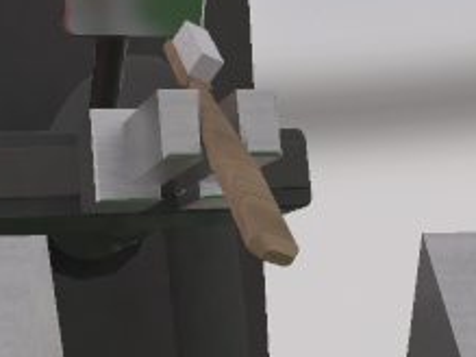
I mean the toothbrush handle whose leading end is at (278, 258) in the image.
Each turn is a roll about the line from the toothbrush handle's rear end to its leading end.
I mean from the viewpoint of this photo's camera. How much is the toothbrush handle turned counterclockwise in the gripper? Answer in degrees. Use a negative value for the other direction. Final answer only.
-24
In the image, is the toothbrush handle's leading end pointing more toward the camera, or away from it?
toward
